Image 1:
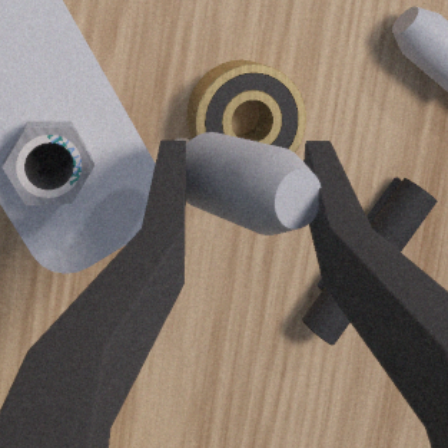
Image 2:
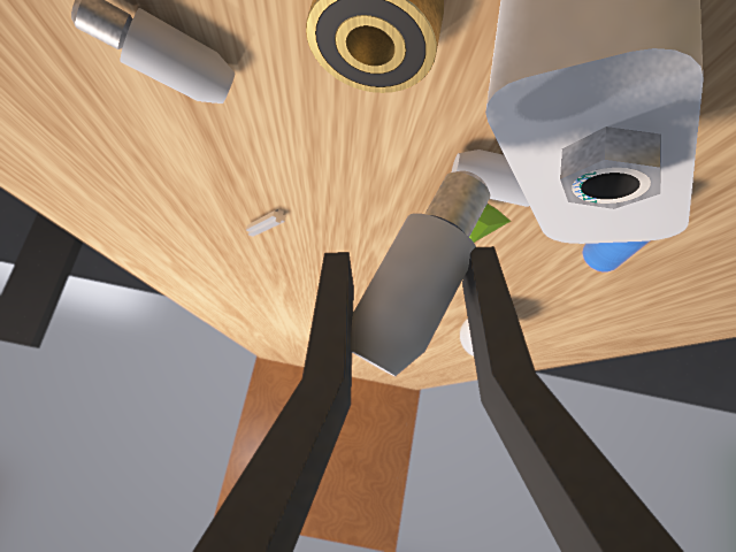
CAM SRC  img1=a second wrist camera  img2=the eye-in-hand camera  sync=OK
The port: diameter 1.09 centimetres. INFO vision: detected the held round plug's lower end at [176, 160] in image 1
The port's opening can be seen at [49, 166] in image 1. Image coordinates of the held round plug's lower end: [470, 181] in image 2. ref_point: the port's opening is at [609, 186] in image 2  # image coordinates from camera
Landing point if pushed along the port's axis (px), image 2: [472, 169]
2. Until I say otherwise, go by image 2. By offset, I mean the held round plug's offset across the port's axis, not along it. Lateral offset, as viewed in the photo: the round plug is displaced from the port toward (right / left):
Left
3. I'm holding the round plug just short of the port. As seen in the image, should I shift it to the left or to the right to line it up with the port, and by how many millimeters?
To the right, 28 mm
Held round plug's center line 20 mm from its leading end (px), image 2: [427, 260]
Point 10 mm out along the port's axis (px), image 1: [49, 177]
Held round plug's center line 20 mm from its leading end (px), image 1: [224, 175]
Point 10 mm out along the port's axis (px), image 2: [608, 230]
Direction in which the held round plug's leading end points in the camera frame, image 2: [0.49, -0.85, 0.20]
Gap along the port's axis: 3 mm
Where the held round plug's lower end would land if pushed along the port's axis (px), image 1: [174, 157]
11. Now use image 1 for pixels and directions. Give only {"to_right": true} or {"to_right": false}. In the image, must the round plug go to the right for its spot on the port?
{"to_right": false}
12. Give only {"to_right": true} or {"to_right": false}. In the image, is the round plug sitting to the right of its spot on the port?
{"to_right": true}
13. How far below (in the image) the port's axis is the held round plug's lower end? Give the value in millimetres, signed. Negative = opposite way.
-1
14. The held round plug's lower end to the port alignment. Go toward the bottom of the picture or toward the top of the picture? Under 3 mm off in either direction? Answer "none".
none
